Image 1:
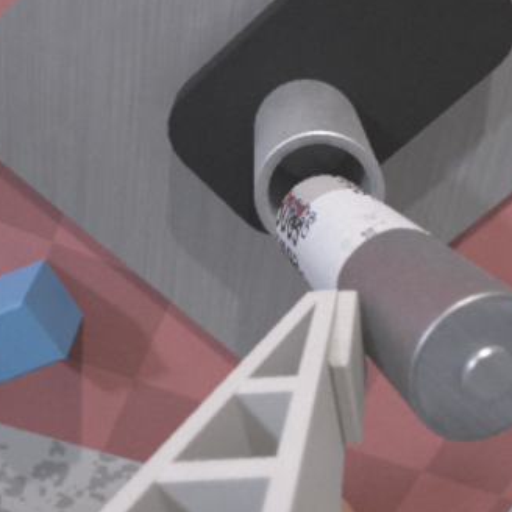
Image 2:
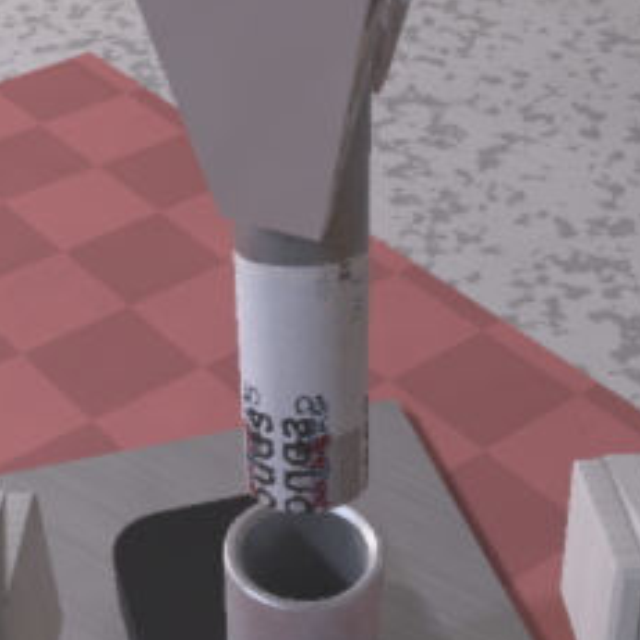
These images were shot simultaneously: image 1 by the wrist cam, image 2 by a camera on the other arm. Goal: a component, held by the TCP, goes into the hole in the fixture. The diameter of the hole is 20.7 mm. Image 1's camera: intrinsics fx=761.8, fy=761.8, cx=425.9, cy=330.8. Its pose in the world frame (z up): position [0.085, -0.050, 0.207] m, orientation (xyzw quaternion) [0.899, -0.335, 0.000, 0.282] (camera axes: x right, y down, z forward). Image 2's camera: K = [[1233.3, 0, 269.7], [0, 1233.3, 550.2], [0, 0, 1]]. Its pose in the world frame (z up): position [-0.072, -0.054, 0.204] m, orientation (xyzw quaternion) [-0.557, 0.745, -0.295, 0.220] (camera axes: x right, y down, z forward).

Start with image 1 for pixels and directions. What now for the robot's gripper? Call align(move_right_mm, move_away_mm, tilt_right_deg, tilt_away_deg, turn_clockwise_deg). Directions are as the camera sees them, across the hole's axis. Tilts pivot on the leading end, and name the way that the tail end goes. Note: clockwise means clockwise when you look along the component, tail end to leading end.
align(0.3, 0.0, -13, 6, 0)
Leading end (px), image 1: (324, 224)
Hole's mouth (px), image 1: (320, 196)
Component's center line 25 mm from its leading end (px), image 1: (369, 265)
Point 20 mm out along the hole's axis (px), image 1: (329, 236)
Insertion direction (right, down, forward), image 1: [-0.19, -0.51, 0.84]
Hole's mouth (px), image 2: (305, 547)
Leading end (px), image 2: (307, 483)
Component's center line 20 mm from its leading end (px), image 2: (304, 360)
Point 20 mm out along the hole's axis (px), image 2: (308, 454)
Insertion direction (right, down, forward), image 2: [0.00, 0.68, 0.73]
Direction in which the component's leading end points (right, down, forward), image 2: [0.04, 0.84, 0.54]
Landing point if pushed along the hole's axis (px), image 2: (304, 549)
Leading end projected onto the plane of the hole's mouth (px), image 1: (319, 196)
